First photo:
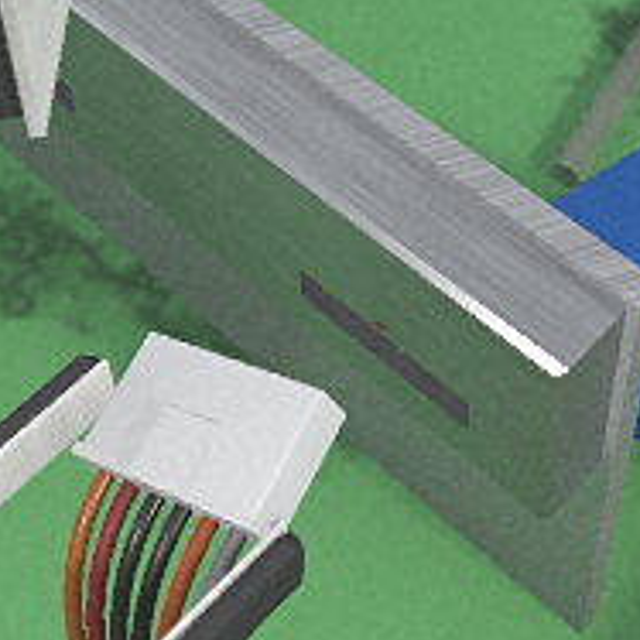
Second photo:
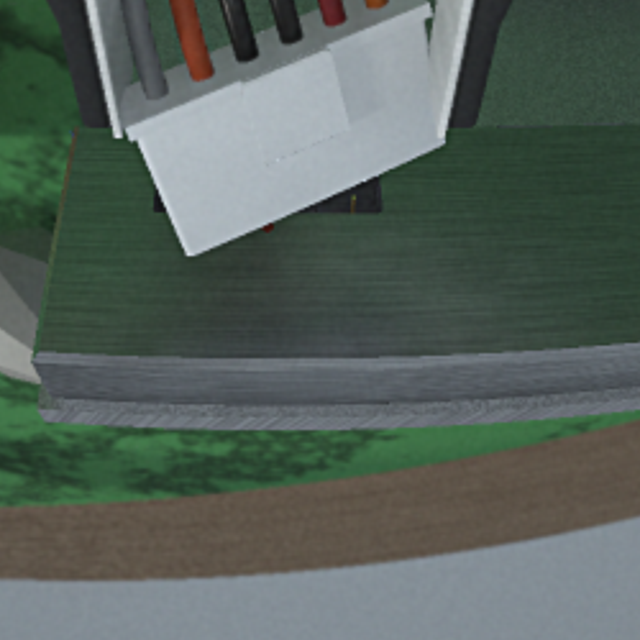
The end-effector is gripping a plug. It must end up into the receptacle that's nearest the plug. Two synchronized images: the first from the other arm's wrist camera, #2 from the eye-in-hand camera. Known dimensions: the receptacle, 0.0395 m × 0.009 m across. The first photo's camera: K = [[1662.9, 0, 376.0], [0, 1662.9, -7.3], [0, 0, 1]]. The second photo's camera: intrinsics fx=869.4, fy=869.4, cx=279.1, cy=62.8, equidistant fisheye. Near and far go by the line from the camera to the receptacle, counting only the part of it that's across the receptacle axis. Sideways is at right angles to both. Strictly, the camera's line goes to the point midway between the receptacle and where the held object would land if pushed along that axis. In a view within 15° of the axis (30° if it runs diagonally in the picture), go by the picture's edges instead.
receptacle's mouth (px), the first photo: x=381, y=347
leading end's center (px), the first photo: x=245, y=370
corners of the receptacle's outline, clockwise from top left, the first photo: x=299, y=268, x=469, y=403, x=468, y=430, x=301, y=296
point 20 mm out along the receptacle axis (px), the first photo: x=300, y=425
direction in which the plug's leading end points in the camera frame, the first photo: [0.46, -0.78, 0.42]
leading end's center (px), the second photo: x=310, y=184
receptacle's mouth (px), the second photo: x=267, y=192
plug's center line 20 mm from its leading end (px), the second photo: x=275, y=66
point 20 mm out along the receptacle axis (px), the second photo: x=266, y=116
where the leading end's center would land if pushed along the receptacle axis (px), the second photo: x=305, y=276
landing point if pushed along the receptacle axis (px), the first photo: x=352, y=272

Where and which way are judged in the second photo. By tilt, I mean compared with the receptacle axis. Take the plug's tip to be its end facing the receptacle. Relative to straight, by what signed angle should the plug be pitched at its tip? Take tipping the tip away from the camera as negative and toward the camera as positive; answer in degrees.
-12°

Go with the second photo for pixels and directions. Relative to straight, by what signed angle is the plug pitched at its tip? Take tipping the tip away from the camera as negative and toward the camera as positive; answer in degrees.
+12°

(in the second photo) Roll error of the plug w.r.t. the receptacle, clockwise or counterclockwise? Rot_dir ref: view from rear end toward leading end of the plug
counterclockwise

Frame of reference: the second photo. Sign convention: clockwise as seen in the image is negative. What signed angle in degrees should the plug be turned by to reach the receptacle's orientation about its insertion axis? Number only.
-22

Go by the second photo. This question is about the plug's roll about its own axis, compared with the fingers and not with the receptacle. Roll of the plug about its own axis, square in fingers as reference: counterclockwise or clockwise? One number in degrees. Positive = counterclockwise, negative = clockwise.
21

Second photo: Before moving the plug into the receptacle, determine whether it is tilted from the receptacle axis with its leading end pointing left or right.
right

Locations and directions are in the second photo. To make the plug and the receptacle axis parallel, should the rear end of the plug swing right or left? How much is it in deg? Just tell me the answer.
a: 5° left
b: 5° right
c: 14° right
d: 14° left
c

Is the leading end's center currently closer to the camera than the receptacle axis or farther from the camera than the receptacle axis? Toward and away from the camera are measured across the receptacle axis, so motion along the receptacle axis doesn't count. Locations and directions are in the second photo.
closer

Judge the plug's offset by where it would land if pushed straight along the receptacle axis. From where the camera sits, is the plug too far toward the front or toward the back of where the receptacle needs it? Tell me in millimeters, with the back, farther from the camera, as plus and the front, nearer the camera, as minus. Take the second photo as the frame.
-16.9 mm
